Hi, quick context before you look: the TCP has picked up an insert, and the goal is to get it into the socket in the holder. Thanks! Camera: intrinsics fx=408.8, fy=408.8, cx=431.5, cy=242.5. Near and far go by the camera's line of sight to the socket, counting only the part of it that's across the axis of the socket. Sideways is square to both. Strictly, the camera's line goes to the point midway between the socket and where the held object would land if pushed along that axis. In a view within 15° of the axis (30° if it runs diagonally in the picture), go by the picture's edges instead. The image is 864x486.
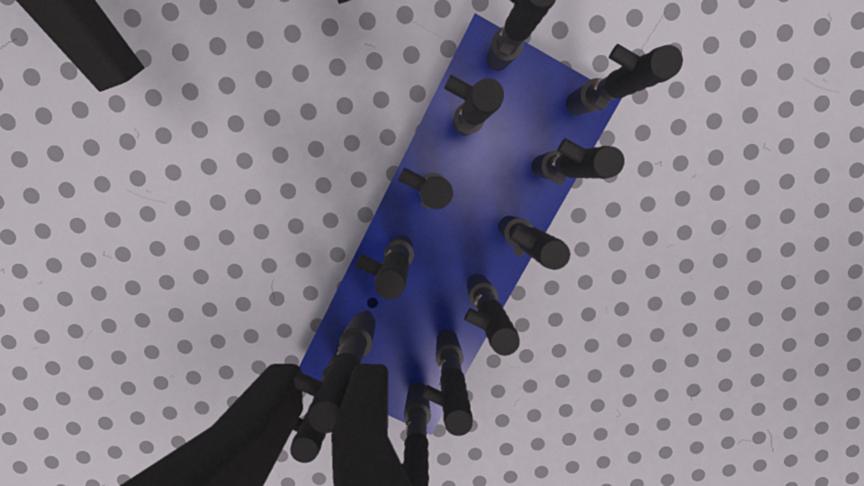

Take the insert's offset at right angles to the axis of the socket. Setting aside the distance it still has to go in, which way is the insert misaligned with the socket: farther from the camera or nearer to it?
Farther
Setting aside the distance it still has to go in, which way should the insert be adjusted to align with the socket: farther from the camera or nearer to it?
Nearer
